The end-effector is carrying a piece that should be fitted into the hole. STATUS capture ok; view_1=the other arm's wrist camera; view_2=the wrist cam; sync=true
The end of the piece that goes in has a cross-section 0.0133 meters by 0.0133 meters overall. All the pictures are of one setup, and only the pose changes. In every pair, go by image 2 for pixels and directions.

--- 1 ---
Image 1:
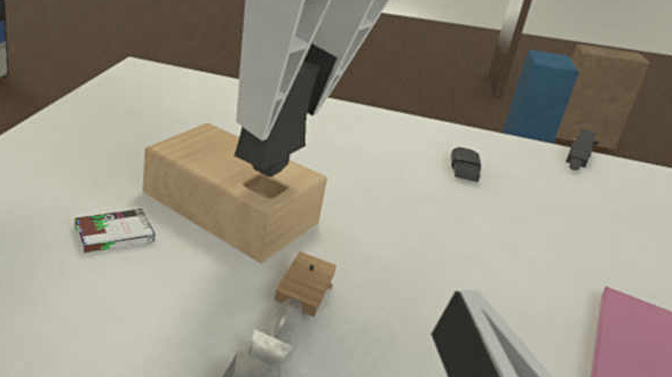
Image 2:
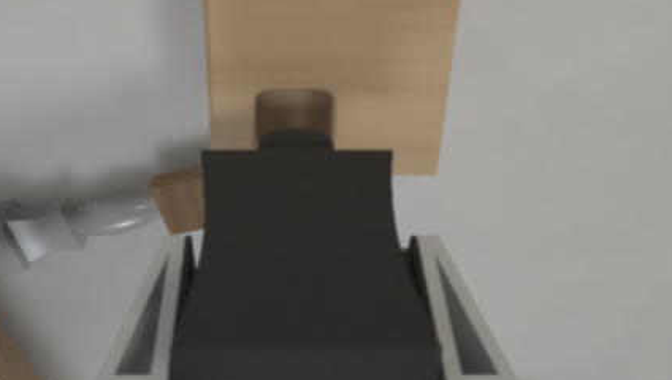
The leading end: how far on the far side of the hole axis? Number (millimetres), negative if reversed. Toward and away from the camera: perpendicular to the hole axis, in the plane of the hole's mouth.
0.0
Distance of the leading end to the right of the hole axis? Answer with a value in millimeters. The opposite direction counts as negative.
0.0
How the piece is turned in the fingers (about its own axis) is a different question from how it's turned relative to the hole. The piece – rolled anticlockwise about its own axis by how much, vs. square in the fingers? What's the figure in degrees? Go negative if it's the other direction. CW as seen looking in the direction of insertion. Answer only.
0
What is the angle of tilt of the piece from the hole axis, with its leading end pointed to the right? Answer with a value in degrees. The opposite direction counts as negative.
0
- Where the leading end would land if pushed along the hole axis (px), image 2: [293, 124]

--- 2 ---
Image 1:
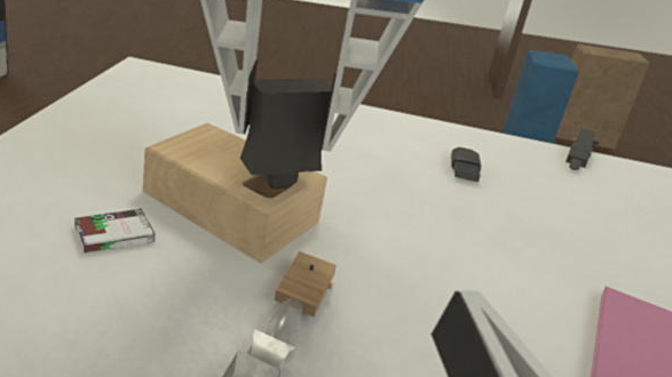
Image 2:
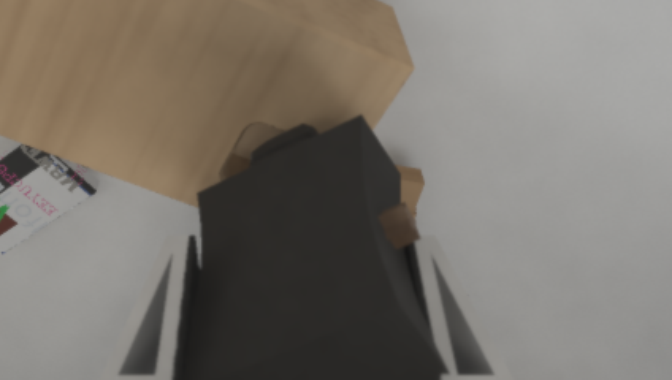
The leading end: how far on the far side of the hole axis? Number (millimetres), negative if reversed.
-3.7
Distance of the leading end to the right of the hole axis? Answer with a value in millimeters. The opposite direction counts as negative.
4.7
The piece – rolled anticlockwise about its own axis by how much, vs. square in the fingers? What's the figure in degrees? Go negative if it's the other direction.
31
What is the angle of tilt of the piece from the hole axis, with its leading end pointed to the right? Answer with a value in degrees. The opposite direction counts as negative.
0
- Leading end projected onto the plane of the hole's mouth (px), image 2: [296, 149]

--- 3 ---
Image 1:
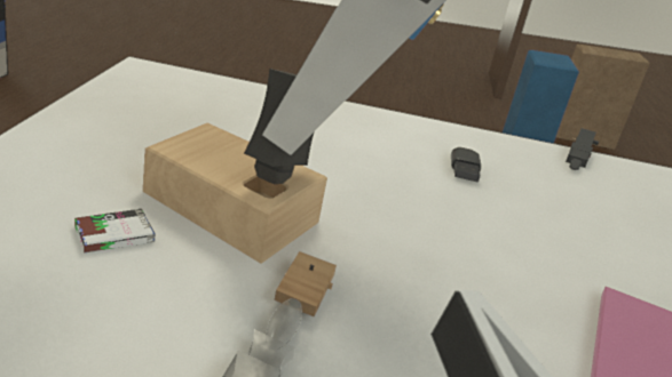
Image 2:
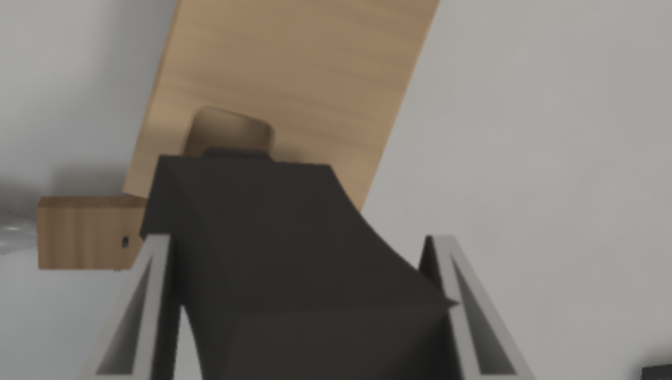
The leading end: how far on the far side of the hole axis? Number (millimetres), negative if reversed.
1.8
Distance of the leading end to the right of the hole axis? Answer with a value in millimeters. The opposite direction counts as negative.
-0.6
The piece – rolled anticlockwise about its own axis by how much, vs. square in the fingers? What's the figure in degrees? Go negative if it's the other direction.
-17
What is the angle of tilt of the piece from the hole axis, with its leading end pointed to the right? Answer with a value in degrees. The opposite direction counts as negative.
-19
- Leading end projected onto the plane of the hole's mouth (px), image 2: [221, 161]

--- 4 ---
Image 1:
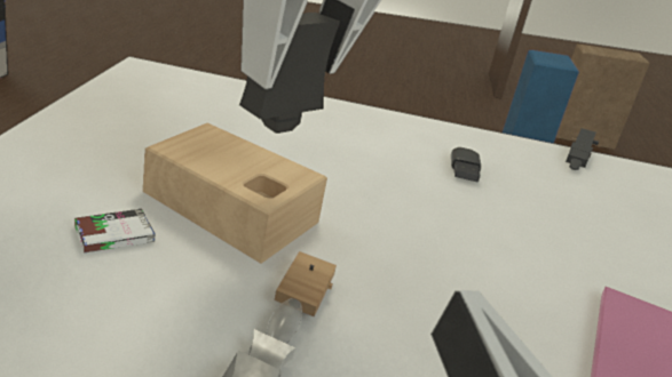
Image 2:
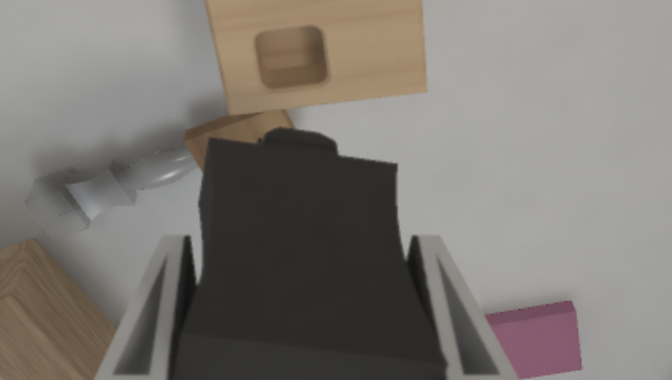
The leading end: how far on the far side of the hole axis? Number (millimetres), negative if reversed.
2.0
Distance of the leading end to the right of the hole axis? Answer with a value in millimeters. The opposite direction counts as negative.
0.3
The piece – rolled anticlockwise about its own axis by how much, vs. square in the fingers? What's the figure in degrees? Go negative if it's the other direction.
-10
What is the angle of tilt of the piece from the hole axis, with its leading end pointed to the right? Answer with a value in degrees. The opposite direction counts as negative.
-1
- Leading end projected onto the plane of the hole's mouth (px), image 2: [292, 67]

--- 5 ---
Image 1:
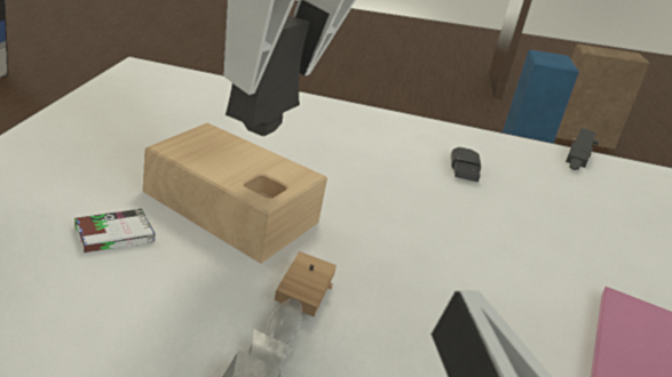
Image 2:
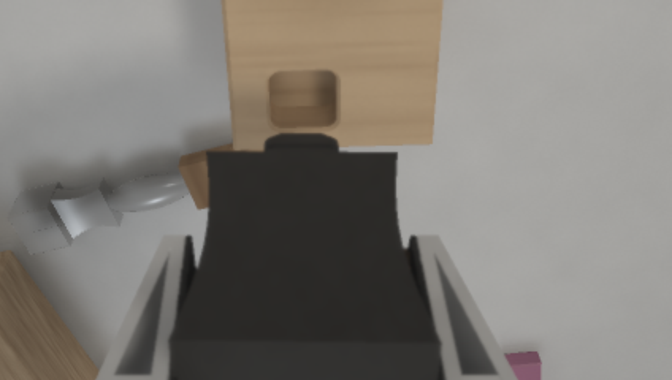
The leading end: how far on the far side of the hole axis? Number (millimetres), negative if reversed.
-5.4
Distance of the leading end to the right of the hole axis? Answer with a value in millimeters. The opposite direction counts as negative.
-1.0
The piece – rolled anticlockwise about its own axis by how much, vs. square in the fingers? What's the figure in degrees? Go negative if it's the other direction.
1
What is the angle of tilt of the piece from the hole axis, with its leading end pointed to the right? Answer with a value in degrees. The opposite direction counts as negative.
1
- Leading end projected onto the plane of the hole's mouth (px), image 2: [297, 81]
